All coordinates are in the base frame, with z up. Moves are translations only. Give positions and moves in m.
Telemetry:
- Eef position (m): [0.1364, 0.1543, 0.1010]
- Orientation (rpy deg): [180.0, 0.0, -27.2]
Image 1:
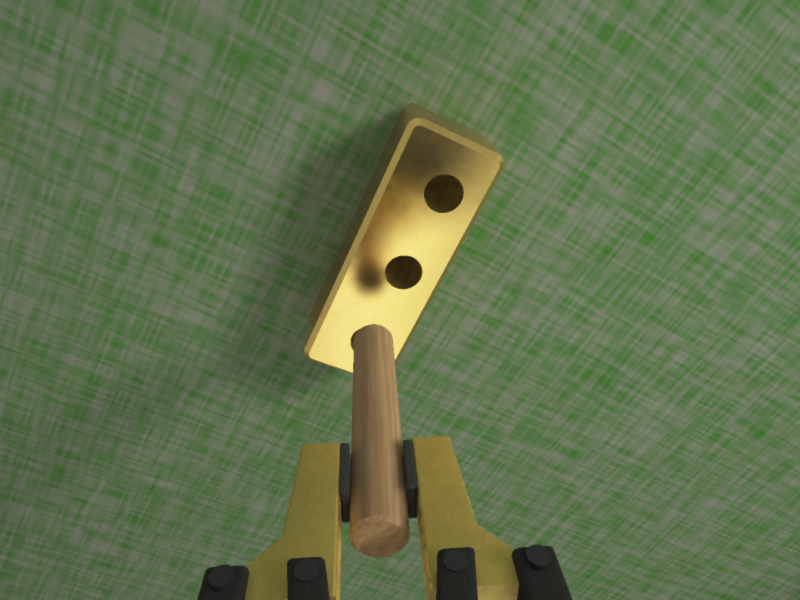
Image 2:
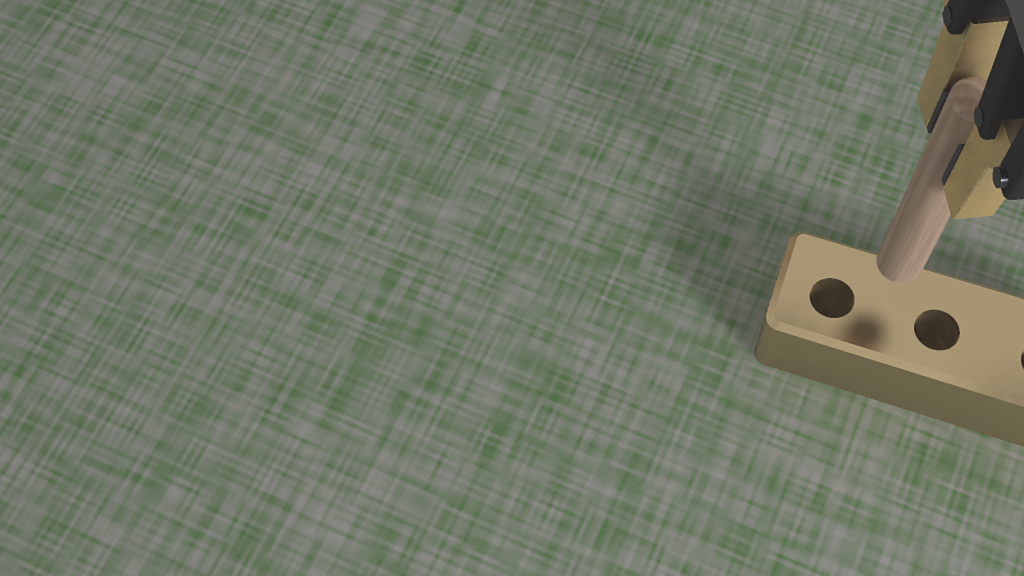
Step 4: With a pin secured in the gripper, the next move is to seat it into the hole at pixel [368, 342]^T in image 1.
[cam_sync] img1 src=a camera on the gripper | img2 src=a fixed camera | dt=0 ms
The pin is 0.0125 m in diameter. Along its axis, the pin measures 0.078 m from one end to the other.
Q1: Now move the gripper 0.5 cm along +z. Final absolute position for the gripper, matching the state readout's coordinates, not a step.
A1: [0.1364, 0.1543, 0.1060]
